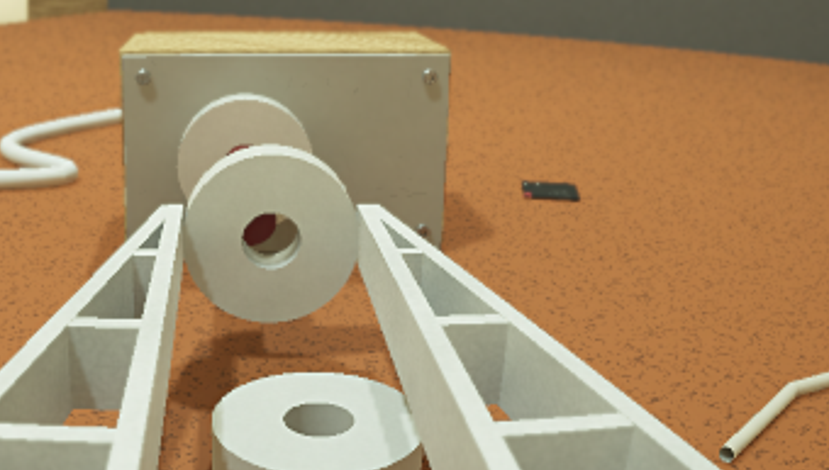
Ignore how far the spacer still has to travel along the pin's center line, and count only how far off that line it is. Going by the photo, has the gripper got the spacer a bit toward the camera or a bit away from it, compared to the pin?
A bit away from the camera, 1 mm.

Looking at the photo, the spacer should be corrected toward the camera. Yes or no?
Yes

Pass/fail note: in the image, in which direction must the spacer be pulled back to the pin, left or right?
Left

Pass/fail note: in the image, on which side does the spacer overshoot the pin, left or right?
Right
